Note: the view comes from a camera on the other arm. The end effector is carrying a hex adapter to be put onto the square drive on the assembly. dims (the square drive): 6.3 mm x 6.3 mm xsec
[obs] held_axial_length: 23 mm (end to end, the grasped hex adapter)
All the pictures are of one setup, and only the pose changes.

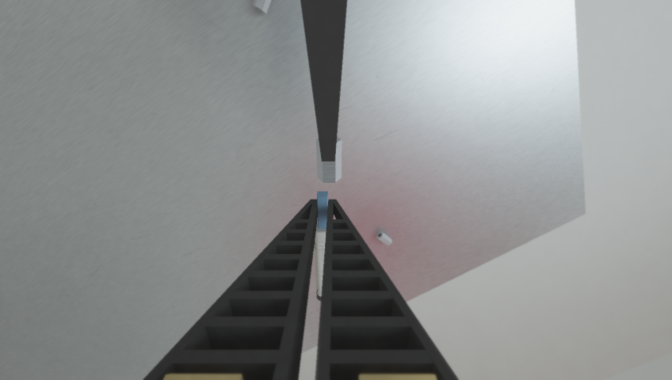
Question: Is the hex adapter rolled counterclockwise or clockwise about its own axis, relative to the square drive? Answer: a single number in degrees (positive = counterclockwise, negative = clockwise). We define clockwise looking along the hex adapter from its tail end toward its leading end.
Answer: 0
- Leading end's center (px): [329, 178]

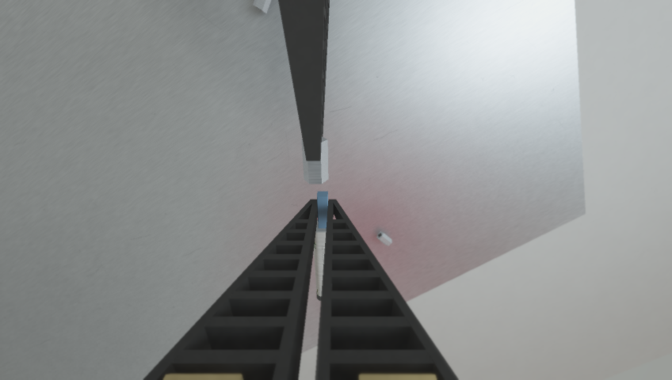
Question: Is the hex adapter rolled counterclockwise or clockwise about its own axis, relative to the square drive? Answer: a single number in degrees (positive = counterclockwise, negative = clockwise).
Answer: 0
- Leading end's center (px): [316, 179]

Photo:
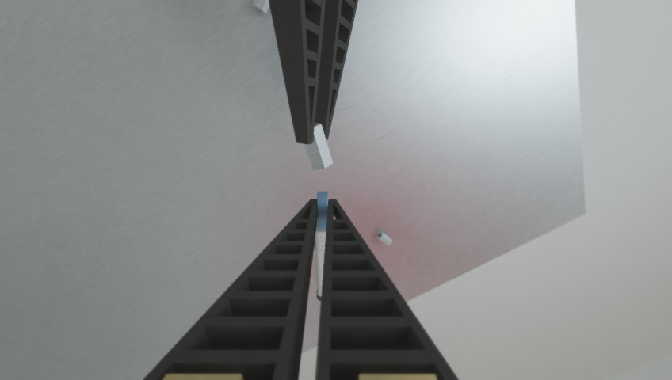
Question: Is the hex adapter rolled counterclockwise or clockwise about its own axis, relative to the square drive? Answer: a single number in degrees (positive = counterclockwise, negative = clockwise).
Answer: -12
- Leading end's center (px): [321, 165]

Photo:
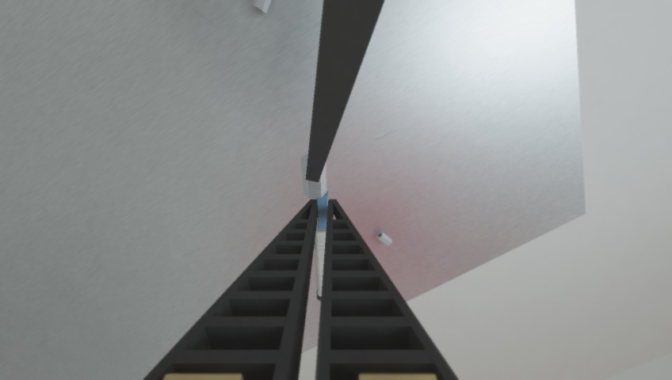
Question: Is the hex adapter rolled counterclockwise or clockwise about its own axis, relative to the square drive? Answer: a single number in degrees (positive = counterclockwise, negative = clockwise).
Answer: 5
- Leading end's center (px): [315, 193]

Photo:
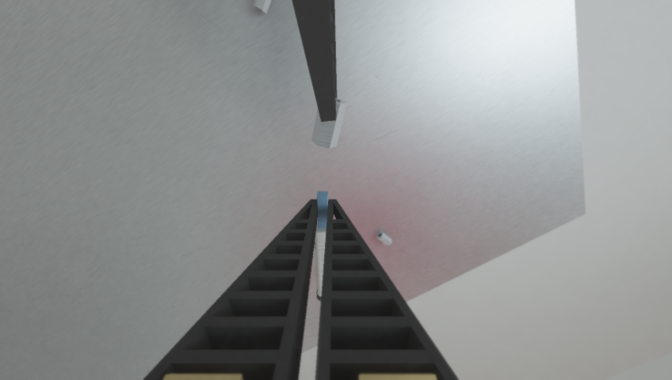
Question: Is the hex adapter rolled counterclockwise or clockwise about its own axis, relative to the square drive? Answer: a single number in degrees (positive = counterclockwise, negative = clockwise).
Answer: -2
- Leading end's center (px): [324, 143]

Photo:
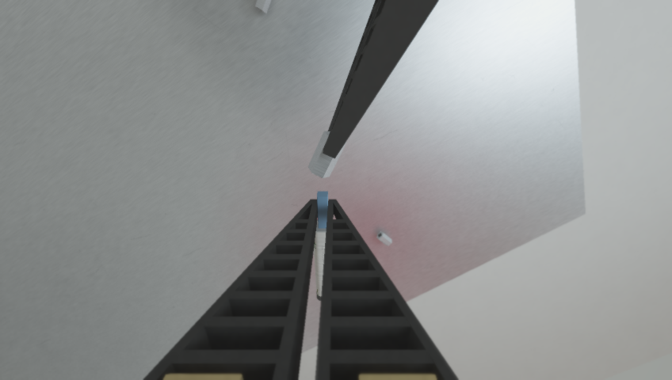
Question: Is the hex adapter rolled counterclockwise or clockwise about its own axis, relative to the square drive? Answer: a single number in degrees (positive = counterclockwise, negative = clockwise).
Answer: -5
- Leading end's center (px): [318, 172]

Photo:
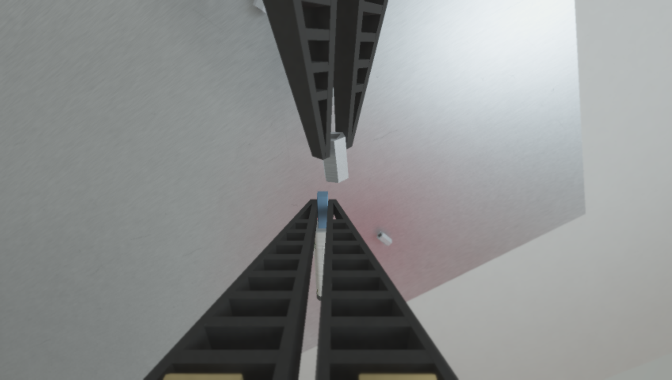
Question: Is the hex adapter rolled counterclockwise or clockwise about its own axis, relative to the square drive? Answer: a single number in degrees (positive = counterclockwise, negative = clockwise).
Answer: -21
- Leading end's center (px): [336, 177]
